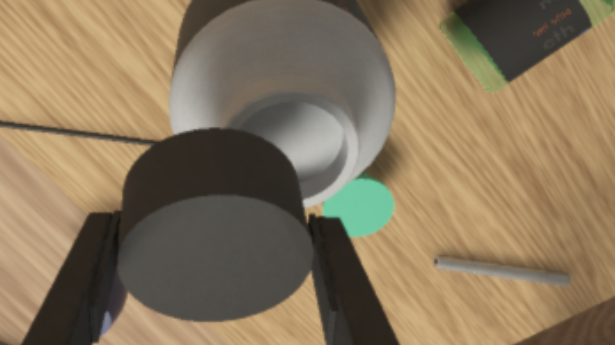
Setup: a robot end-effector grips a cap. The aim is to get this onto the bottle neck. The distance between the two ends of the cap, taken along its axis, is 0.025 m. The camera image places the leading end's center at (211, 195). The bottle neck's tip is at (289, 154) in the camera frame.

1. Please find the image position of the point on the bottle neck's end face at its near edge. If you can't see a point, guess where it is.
(287, 92)
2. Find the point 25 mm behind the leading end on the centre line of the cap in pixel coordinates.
(216, 264)
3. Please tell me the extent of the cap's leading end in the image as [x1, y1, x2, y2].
[122, 127, 298, 252]
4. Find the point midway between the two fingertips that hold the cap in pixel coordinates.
(214, 227)
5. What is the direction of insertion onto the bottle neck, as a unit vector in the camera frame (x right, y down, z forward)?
[0.00, -0.51, 0.86]
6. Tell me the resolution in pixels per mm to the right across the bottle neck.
3.2
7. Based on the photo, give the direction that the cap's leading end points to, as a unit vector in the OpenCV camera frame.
[-0.07, -0.65, 0.75]
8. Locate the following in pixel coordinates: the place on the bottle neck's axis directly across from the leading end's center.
(296, 194)
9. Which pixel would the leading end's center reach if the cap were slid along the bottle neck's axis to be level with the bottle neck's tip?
(212, 155)
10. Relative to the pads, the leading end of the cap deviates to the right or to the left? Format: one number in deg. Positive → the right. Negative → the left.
-4
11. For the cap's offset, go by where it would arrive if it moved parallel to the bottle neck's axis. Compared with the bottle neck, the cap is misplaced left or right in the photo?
Left
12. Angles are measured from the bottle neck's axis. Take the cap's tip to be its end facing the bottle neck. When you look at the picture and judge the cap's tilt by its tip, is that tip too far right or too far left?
The tip is too far left.
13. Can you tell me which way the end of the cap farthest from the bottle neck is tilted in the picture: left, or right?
Right
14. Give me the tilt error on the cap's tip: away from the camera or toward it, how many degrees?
Toward the camera, 10°
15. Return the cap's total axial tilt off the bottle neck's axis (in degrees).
11°
